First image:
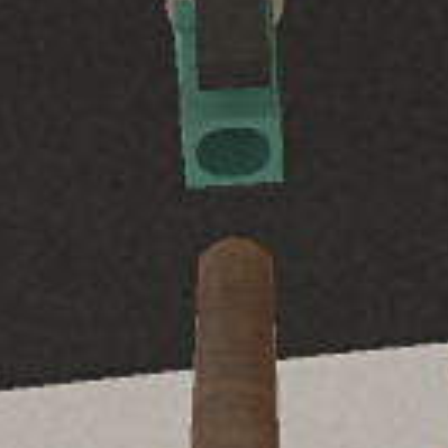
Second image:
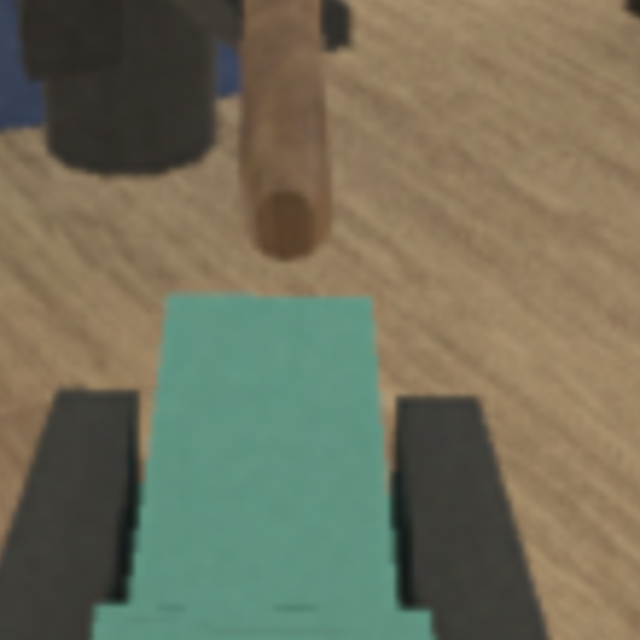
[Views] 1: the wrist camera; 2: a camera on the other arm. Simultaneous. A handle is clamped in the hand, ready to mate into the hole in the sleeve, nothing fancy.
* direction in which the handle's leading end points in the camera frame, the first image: [-0.01, -0.72, 0.70]
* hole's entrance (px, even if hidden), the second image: (267, 400)
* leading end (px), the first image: (236, 250)
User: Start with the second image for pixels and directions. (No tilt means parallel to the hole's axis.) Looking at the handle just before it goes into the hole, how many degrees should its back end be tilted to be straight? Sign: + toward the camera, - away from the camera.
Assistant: -3°
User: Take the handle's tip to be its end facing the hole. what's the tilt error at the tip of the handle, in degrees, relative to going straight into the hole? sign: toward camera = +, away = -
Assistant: -3°
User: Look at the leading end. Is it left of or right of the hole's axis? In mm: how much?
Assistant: right, 1.3 mm
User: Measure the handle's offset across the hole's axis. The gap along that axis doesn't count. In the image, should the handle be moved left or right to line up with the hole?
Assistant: Left
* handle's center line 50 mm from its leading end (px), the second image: (282, 11)
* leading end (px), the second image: (286, 226)
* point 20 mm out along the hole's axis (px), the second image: (270, 274)
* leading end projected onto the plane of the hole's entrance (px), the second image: (285, 392)
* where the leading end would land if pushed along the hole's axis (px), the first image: (230, 158)
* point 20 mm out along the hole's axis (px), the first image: (238, 216)
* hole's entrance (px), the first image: (233, 152)
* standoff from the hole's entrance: 27.8 mm
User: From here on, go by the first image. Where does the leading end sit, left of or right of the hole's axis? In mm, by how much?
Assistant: left, 0.7 mm
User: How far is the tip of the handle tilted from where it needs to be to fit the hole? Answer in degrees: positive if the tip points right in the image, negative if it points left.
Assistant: +3°
